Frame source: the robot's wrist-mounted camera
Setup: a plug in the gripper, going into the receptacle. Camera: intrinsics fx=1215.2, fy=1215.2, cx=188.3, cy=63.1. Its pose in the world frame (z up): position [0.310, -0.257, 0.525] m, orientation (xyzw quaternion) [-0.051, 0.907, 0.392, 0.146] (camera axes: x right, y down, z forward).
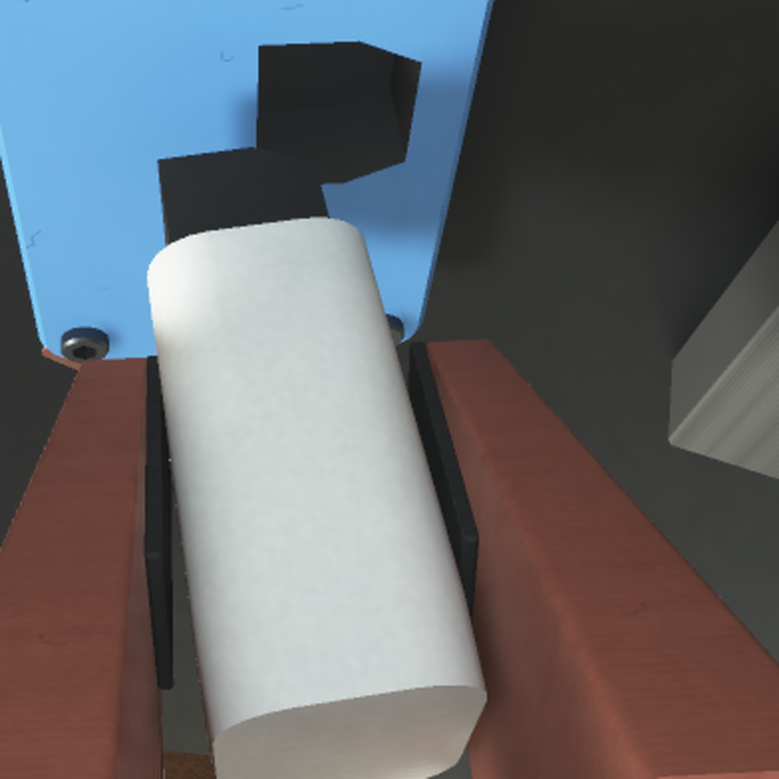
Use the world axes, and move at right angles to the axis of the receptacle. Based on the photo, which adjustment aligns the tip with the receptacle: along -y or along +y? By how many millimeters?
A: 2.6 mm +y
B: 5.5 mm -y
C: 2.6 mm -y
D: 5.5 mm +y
B
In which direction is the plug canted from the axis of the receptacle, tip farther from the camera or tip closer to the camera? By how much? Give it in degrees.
1 deg closer
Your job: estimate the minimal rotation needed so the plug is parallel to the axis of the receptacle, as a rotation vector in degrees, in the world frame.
[0, 6, 0]
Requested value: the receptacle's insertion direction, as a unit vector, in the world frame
[0.34, 0.00, -0.94]
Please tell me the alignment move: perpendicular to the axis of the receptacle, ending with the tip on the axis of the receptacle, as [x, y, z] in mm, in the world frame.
[-9.2, -5.5, -3.3]
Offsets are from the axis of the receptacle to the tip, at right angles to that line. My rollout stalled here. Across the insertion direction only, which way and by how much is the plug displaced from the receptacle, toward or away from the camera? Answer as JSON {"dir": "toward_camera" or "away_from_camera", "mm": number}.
{"dir": "away_from_camera", "mm": 4.4}
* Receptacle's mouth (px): (335, 117)
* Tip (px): (237, 213)
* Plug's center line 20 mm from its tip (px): (275, 404)
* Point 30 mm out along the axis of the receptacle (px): (380, 404)
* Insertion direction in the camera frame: [-0.04, -0.73, 0.69]
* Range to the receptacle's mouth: 11.8 cm
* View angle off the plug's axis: 55 deg
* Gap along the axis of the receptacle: 6.8 mm
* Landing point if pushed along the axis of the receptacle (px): (233, 158)
